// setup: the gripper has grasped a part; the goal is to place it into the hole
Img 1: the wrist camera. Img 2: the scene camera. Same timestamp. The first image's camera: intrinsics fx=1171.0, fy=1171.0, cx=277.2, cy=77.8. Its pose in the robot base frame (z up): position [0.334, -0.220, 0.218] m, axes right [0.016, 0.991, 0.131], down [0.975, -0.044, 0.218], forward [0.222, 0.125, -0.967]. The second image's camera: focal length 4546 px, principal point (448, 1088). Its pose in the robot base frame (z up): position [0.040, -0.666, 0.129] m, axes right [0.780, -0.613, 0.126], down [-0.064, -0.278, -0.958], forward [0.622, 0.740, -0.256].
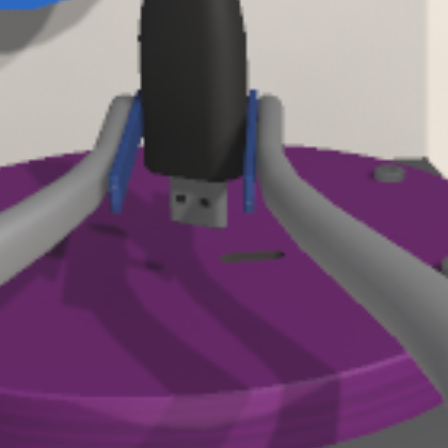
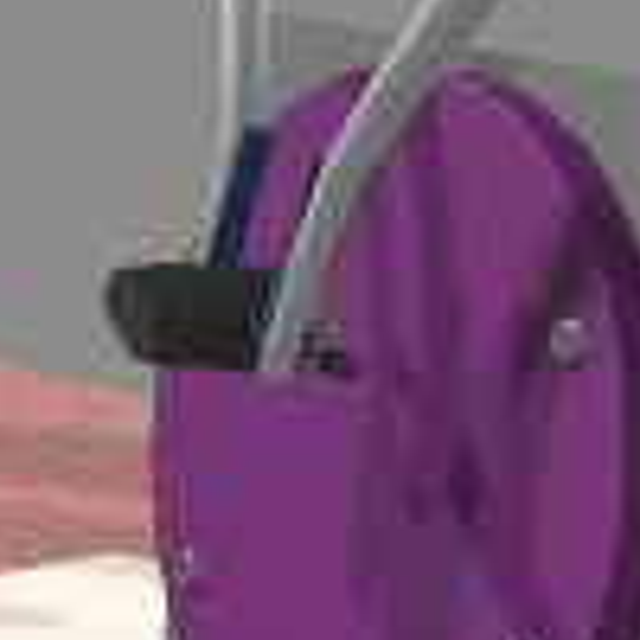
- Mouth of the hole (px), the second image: (336, 364)
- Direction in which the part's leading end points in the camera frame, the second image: [0.78, -0.08, 0.62]

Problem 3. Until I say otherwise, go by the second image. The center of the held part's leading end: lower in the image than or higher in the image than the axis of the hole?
Higher

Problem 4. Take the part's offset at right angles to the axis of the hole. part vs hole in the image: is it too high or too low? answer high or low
high
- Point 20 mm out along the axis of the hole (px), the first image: (249, 114)
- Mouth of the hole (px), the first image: (252, 256)
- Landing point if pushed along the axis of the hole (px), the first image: (201, 278)
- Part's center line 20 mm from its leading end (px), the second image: (199, 316)
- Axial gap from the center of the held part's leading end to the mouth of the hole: 8 mm
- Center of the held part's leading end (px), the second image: (330, 319)
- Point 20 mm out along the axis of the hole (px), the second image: (208, 359)

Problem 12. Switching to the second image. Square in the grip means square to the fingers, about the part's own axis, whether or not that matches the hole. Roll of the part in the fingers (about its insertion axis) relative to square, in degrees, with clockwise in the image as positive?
29.5°
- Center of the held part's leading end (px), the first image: (199, 223)
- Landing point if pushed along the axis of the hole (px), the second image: (378, 322)
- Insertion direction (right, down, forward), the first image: [0.02, 0.97, 0.22]

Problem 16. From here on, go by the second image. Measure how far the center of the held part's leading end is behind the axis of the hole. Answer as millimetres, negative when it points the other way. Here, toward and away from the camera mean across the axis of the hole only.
-8

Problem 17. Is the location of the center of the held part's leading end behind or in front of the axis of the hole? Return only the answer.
In front

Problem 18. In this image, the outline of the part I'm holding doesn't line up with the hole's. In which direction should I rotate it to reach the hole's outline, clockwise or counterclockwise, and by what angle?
Counterclockwise, 37.1°.

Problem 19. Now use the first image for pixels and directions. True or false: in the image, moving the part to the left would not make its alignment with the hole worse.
False

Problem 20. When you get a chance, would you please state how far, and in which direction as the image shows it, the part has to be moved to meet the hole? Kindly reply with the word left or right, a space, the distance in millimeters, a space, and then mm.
right 7 mm
